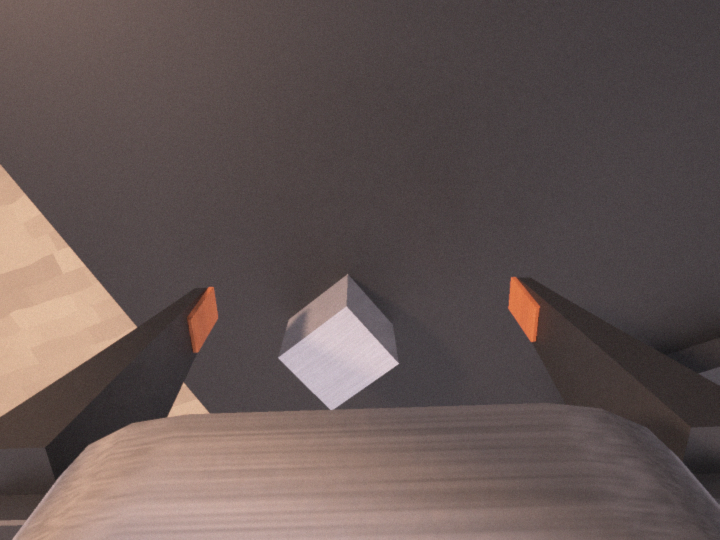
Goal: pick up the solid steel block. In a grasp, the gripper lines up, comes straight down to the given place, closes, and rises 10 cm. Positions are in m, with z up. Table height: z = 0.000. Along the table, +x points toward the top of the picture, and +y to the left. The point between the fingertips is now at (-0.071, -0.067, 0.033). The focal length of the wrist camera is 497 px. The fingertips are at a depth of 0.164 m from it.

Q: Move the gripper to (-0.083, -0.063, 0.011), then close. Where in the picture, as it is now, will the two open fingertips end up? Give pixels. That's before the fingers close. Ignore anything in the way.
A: (222, 305) and (477, 297)

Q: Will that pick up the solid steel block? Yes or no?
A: No

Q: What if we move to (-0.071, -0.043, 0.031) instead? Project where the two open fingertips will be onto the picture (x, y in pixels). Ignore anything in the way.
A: (144, 300) and (434, 291)

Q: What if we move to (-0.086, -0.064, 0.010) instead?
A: (226, 312) and (479, 304)

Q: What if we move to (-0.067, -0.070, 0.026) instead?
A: (228, 282) and (513, 273)

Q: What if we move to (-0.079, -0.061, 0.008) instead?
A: (217, 293) and (471, 285)
